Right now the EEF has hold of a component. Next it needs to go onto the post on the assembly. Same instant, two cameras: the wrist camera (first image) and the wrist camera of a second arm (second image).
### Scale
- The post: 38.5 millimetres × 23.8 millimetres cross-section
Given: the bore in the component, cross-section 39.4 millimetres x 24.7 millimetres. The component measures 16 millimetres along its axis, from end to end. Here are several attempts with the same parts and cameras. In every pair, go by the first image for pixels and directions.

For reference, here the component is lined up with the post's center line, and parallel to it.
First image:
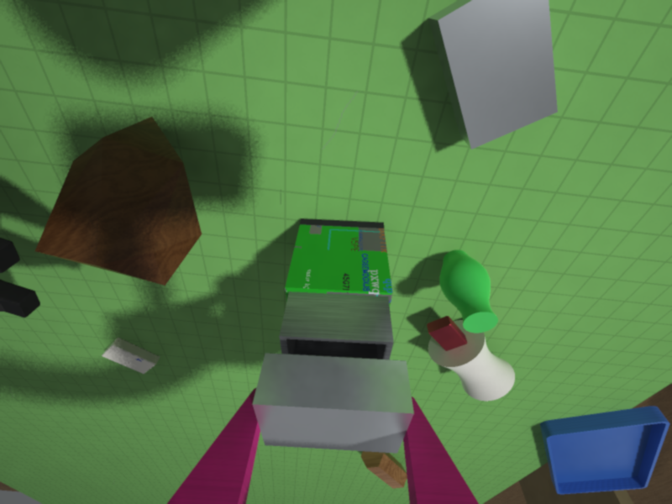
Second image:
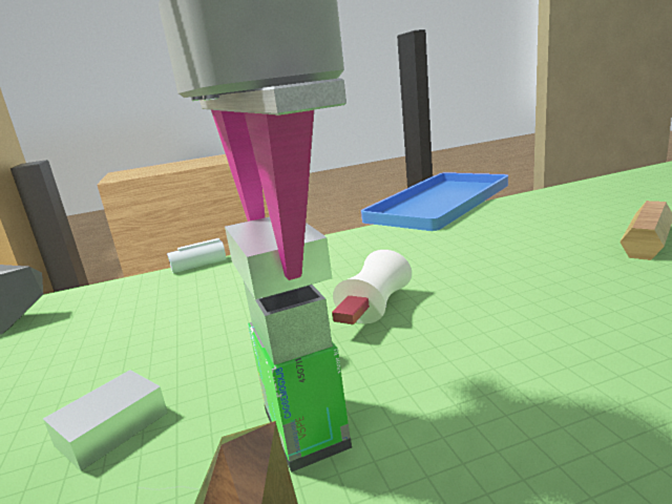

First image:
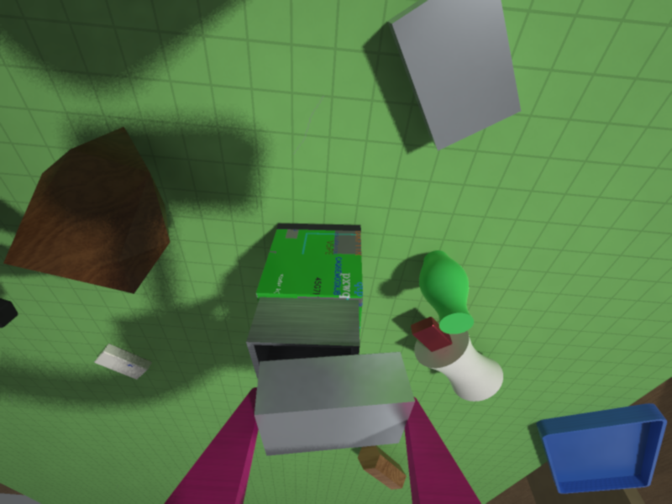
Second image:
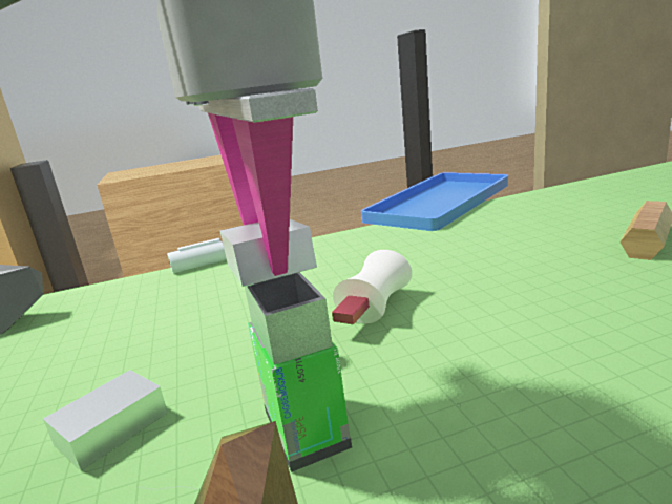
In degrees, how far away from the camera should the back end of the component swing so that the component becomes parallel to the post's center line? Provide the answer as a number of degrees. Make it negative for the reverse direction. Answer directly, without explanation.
1

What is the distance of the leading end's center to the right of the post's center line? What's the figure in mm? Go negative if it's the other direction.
9.5

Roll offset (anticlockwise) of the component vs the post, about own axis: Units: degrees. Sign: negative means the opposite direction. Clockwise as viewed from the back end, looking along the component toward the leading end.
-2

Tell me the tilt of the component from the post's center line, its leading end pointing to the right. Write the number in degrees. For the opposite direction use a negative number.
-8
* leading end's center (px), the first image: [330, 380]
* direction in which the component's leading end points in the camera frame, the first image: [-0.10, -0.63, 0.77]

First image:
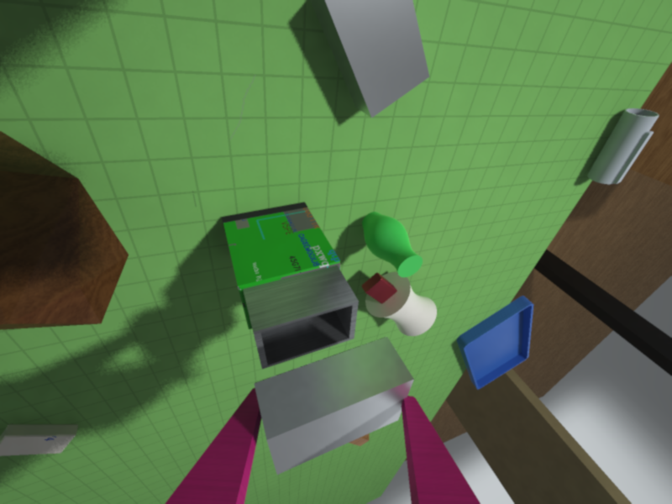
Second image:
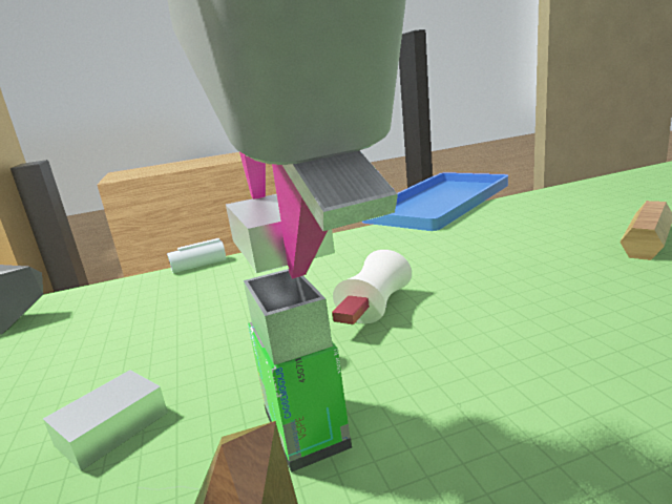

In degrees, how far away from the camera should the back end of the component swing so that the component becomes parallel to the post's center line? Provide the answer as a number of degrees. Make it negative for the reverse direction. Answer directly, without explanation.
0

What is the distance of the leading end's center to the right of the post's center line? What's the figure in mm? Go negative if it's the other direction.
-0.9

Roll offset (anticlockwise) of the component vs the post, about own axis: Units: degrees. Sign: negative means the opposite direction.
0

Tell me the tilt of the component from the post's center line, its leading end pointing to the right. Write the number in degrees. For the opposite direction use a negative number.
-1
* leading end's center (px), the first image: [324, 380]
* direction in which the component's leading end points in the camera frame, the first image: [-0.38, -0.61, 0.69]
